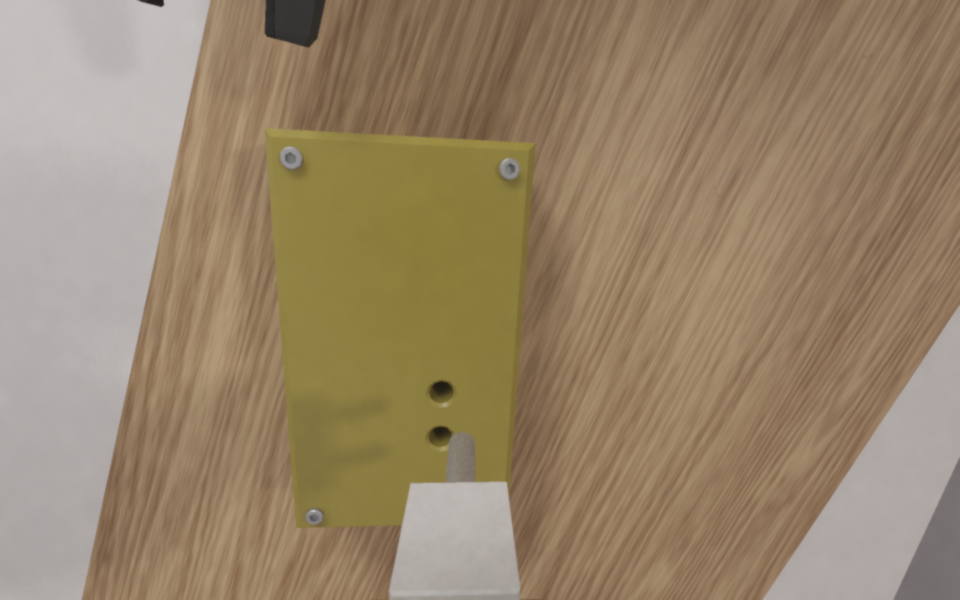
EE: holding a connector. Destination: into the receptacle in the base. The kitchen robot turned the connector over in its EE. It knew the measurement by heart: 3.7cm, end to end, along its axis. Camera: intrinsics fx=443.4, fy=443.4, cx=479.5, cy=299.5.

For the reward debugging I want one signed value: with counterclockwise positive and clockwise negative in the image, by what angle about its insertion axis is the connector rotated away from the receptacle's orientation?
3°
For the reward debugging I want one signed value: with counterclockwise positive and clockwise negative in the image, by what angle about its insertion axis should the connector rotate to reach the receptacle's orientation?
-3°
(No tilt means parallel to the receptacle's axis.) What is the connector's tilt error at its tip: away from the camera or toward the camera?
The tip is off by 2° away from the camera.
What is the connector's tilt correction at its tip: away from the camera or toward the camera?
The tip needs 2° toward the camera.
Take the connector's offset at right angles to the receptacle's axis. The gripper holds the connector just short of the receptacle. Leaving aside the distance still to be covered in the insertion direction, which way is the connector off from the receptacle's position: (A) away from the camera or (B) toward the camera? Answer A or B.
B
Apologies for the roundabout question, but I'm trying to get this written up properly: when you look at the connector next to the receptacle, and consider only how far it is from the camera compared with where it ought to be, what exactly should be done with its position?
Move it farther from the camera
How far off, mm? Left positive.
-4 mm
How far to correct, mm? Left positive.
4 mm
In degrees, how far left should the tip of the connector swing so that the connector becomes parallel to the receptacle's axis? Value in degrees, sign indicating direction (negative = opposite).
4
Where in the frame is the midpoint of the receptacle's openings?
(440, 416)
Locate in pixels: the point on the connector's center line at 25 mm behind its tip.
(459, 588)
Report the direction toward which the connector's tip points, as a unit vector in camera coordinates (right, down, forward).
[-0.02, -0.24, 0.97]
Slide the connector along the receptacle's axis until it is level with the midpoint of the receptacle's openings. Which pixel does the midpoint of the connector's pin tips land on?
(457, 407)
